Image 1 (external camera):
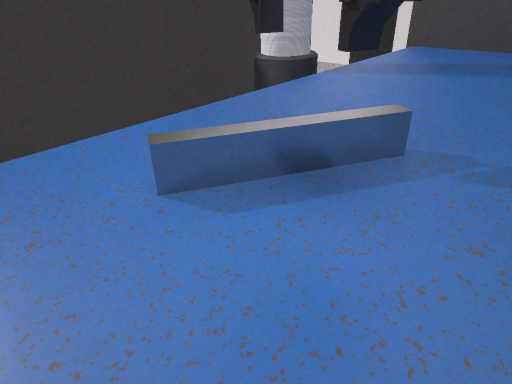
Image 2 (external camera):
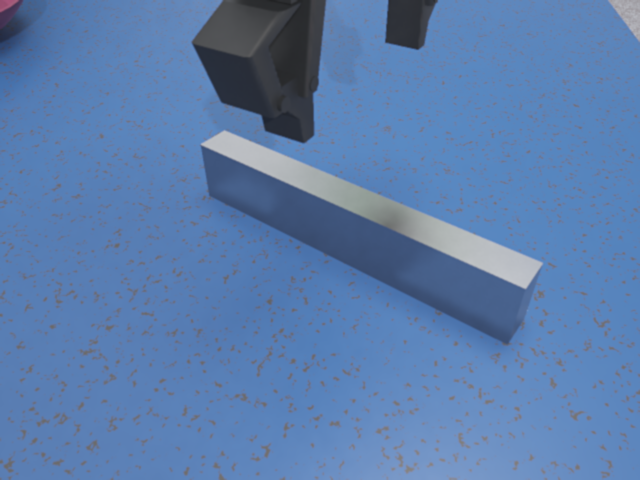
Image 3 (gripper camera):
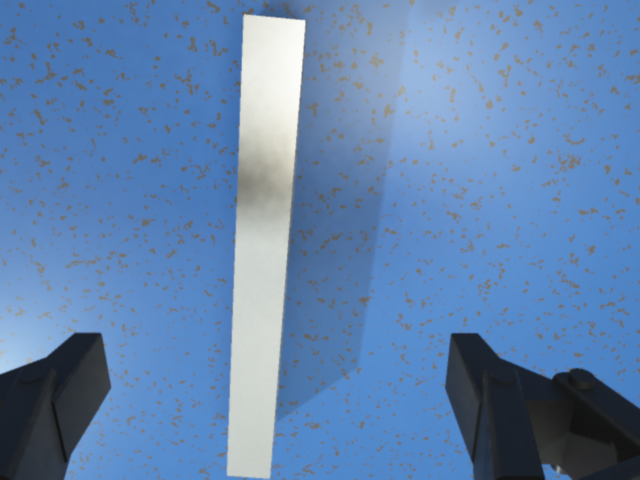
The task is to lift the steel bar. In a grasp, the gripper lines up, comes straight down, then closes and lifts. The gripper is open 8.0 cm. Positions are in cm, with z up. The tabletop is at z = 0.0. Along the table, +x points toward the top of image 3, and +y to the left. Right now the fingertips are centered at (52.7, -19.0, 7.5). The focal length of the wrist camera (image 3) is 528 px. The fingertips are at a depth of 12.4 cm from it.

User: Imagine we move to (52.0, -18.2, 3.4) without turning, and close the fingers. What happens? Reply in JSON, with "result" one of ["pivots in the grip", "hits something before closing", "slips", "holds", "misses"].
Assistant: {"result": "misses"}

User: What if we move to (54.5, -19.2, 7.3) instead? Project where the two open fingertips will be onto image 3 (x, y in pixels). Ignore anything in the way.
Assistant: (106, 291) and (460, 291)

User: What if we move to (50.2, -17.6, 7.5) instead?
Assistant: (65, 447) and (381, 448)

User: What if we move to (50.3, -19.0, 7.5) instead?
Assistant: (121, 441) and (438, 441)

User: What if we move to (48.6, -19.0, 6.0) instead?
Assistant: (148, 449) and (423, 450)
